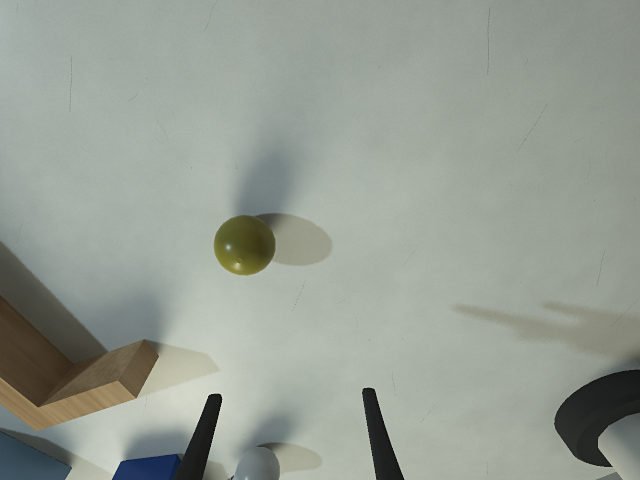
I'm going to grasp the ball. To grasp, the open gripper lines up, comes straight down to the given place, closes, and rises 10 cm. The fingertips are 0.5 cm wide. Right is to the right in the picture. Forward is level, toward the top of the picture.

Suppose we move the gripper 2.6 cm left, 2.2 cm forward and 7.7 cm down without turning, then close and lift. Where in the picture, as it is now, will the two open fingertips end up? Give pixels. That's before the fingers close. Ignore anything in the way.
[202, 237] and [293, 234]

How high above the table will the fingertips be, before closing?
1.1 cm

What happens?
It's held firmly, and lifts cleanly.

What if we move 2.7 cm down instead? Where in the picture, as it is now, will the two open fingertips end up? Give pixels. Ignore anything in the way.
[237, 338] and [352, 334]

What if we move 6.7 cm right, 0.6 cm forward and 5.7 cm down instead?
[385, 281] and [479, 278]
